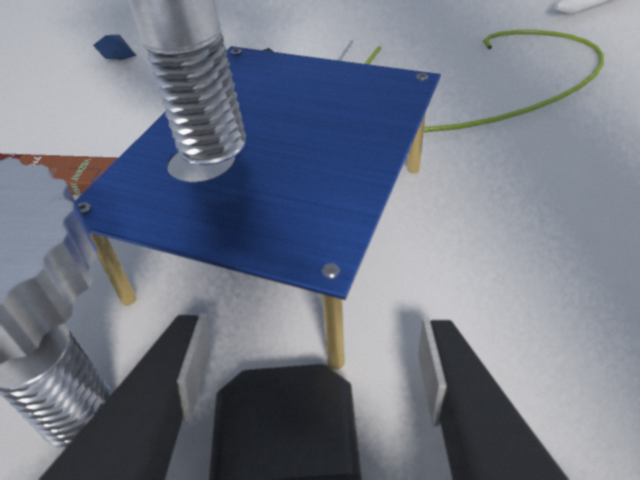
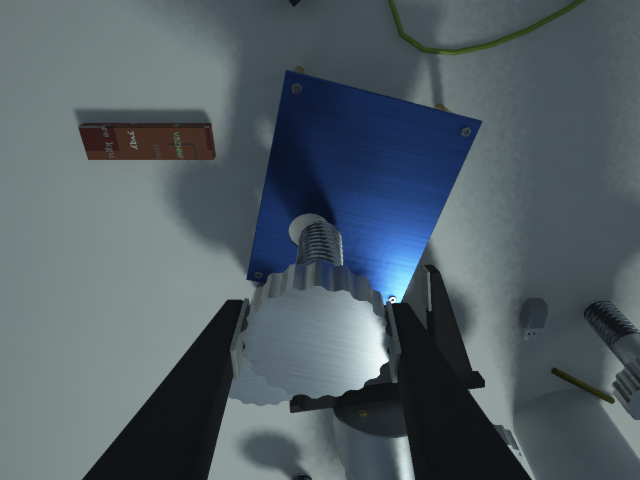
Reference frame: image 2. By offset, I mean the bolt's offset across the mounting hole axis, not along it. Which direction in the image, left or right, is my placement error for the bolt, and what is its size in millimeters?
Right, 4.9 mm
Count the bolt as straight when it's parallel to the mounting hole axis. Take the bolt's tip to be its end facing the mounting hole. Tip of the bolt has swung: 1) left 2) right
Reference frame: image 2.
2
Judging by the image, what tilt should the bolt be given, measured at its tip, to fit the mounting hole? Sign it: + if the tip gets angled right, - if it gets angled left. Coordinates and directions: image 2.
-2°
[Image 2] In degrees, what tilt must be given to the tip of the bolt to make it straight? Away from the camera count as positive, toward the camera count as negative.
-2°
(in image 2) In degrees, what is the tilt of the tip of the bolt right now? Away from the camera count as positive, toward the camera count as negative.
+2°
